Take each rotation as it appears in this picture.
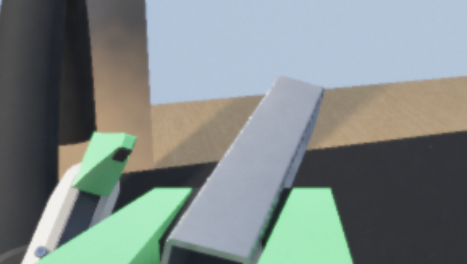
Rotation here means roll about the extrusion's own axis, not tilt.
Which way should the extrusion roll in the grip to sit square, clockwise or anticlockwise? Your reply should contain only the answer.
anticlockwise
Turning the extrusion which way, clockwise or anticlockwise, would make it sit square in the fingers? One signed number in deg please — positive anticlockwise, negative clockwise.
16
